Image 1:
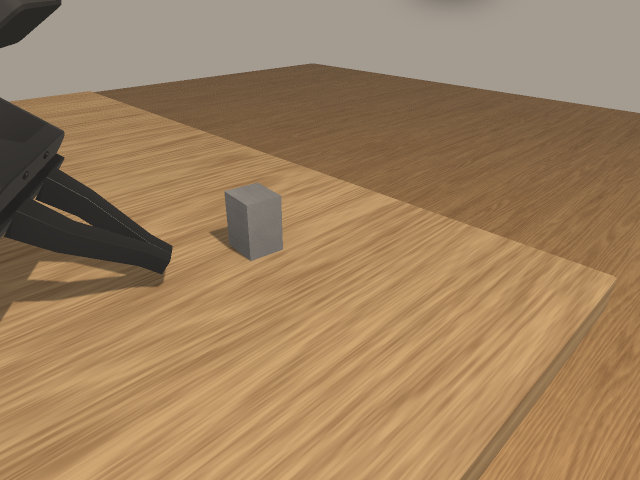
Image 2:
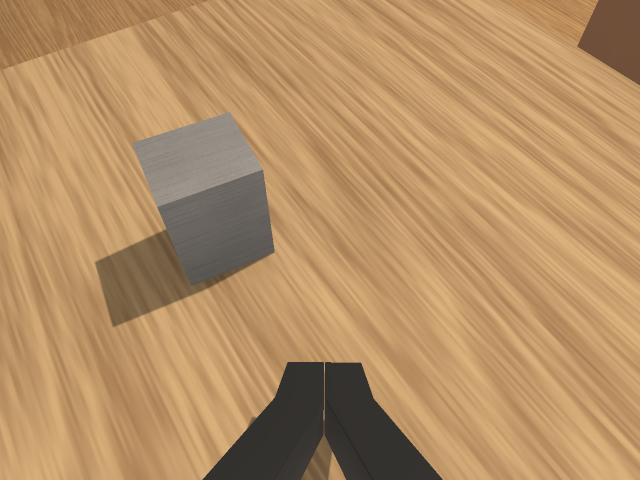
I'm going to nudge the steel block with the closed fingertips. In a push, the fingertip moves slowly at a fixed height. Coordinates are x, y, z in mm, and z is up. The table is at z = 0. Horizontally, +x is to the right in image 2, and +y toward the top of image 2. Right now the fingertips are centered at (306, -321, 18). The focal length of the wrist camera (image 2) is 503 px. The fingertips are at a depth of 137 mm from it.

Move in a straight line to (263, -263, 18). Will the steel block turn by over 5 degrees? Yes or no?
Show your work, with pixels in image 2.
The push goes from (324, 379) to (197, 213).
In image 2, it goes mostly up.
The center of mass is at (209, 202). Projected to the push's height, it's at (211, 210).
The push's line passes left of the center of mass.
Pushing up, left of the center of mass, turns it clockwise.
Answer: Yes
